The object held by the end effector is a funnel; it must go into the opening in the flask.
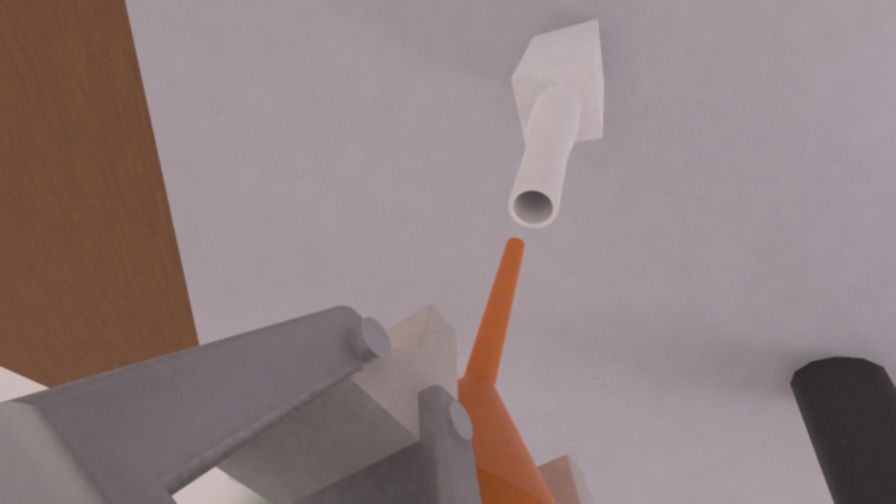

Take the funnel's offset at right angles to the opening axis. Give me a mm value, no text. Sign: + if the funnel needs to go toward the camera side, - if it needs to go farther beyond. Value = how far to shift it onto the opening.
-1.5
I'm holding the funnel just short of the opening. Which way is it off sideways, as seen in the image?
Left.
